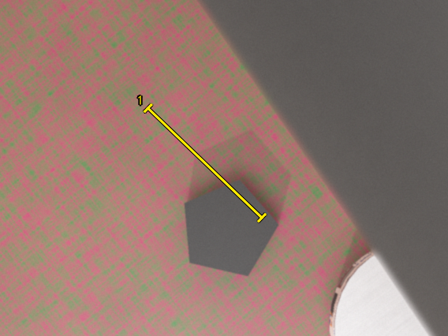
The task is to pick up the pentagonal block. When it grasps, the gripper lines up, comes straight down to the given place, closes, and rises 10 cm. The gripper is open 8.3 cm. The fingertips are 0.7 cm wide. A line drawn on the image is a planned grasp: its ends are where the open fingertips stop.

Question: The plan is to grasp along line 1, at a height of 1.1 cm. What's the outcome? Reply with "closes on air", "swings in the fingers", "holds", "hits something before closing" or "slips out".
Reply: hits something before closing
